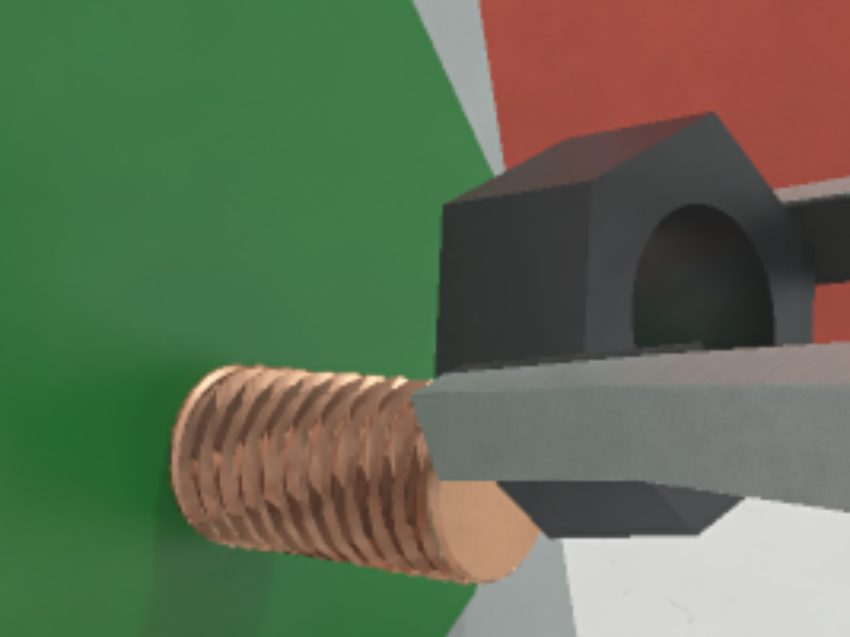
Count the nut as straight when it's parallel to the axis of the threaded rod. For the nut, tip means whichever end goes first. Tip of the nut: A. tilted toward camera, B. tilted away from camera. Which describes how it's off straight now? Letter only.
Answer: B
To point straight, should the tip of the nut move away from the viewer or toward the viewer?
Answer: toward
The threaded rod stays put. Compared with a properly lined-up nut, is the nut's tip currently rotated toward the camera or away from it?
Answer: The tip is rotated 5.5° away from the camera.
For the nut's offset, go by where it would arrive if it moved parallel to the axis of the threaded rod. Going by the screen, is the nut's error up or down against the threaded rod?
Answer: The error is up on the screen.
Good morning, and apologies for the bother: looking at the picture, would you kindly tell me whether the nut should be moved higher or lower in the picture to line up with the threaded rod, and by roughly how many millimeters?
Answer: Lower, by 18 mm
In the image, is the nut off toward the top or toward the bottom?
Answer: Top
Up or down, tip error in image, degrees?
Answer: Down 7.5°
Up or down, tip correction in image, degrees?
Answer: Up 7.5°
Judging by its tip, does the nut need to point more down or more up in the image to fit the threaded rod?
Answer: up
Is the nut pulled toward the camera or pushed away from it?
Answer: pulled
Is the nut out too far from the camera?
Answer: No
